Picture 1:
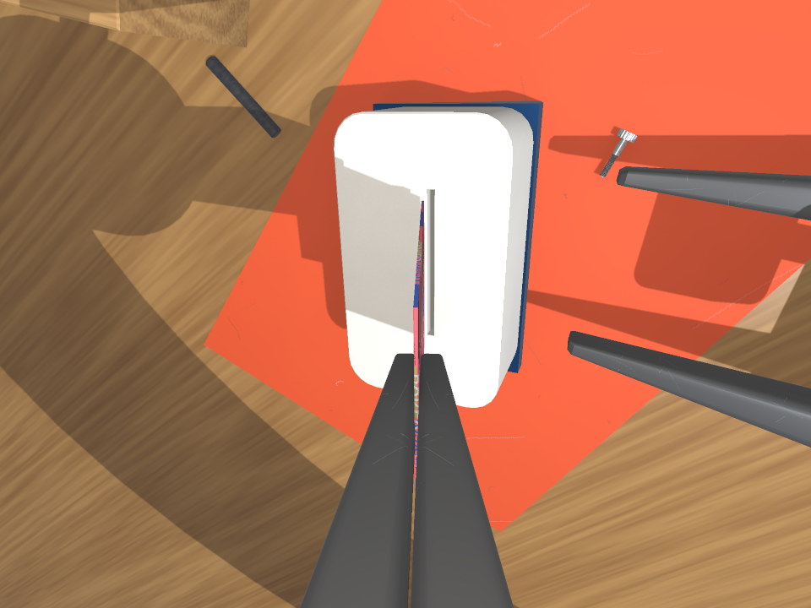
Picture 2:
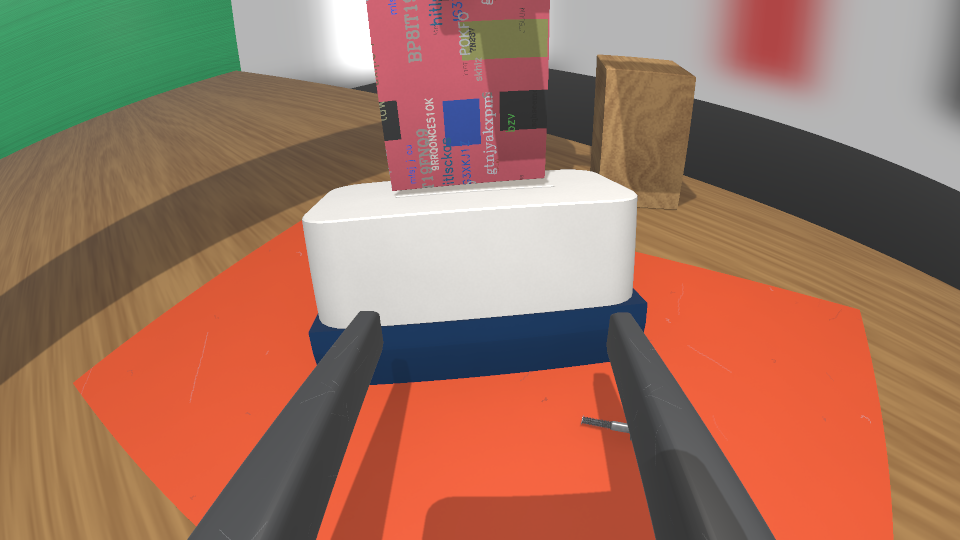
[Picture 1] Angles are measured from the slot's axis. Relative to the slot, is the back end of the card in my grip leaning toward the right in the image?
Yes
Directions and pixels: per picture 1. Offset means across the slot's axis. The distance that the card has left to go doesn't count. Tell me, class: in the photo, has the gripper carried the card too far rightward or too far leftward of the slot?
It has carried it too far leftward.
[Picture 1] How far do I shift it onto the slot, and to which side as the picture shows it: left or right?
1.8 mm to the right
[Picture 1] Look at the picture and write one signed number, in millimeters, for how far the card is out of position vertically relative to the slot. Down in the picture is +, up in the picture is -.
+2.3 mm
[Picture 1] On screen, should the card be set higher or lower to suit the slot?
higher
